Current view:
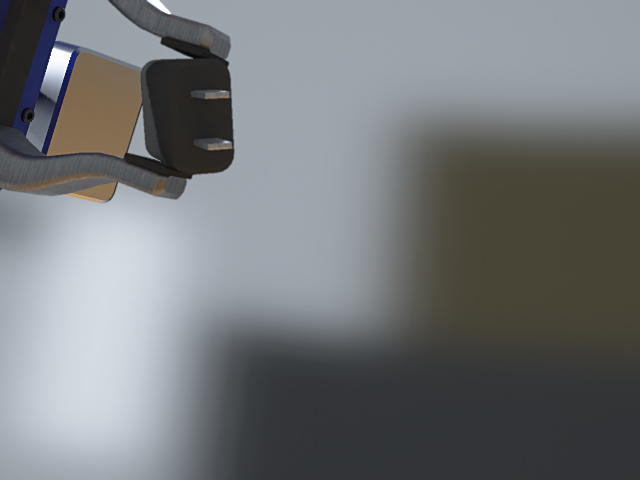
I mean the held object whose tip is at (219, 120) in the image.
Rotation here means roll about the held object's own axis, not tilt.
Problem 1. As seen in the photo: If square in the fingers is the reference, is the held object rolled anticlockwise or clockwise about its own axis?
Anticlockwise
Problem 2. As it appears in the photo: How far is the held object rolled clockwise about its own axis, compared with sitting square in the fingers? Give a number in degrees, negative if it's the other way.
-21
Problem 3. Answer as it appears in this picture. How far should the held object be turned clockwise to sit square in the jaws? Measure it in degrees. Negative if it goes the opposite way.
+21
